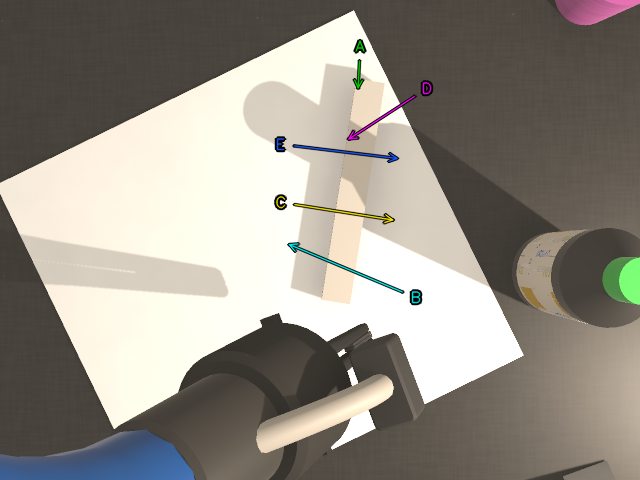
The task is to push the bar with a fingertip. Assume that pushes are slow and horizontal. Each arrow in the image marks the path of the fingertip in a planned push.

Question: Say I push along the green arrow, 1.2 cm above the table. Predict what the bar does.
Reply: It slides along with almost no turn.
